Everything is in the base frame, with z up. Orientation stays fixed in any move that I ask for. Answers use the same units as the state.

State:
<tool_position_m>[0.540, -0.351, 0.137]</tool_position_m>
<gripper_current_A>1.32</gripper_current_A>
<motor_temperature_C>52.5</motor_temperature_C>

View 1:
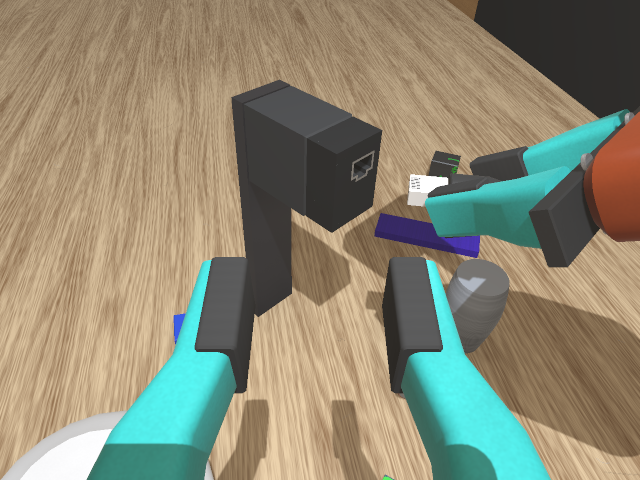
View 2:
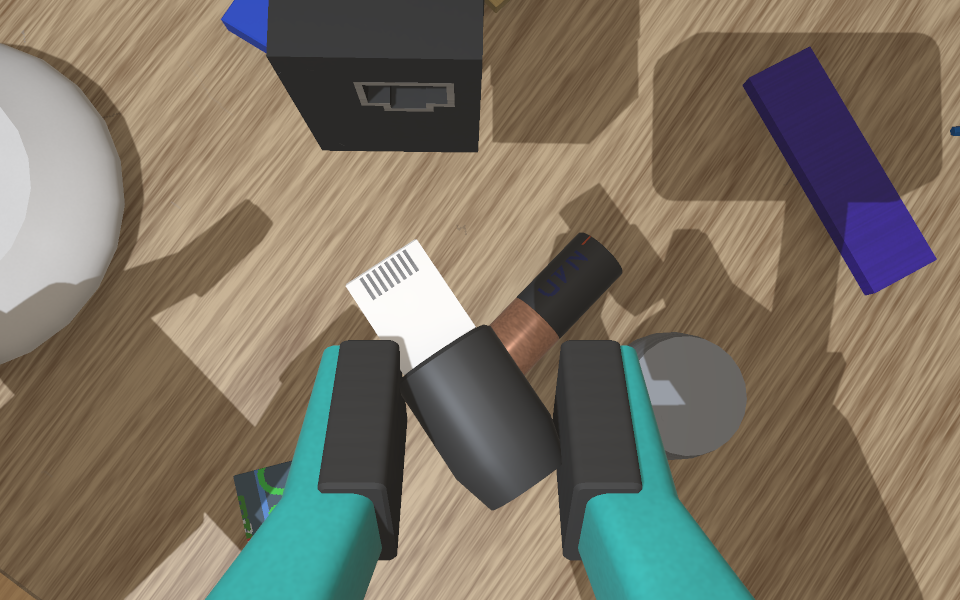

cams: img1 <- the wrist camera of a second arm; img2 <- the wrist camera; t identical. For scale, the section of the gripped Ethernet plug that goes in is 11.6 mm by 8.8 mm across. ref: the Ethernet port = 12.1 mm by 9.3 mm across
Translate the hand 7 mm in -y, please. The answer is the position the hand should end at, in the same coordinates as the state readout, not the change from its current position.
[0.540, -0.358, 0.137]
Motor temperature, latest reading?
52.5 C
